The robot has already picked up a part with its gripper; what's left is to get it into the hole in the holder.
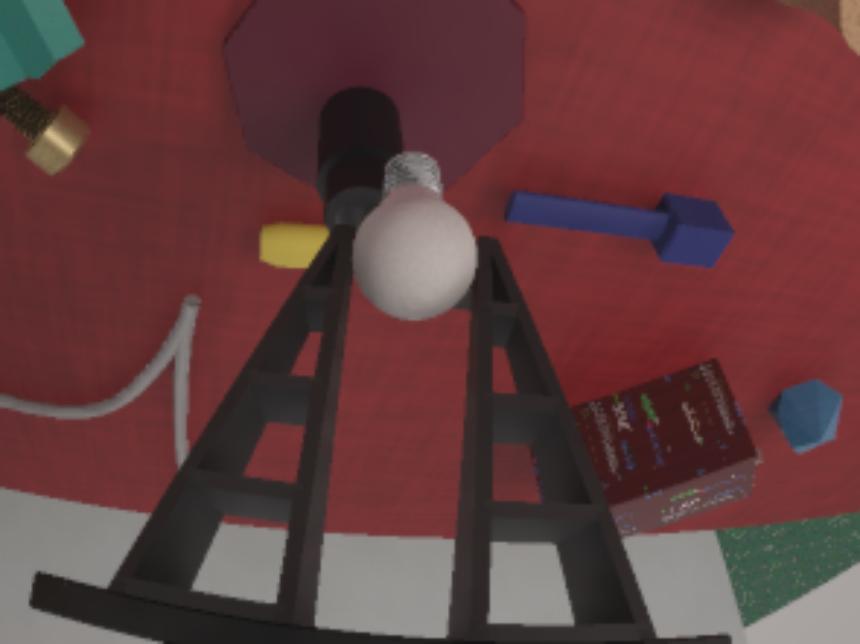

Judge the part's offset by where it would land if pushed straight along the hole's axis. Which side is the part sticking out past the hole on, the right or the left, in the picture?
right

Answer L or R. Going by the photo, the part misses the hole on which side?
R

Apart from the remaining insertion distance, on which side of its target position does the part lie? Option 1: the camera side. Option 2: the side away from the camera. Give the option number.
1

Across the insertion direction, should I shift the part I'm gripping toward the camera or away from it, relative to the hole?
I should shift it away from the camera.

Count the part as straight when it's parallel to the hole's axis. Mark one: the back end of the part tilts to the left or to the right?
left
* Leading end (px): [411, 172]
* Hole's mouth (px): [364, 218]
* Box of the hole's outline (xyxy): [336, 197, 391, 239]
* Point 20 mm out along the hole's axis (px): [367, 281]
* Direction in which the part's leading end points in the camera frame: [0.01, -0.70, 0.72]
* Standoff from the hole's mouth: 2 mm
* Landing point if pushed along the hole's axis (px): [410, 166]
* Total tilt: 4 degrees
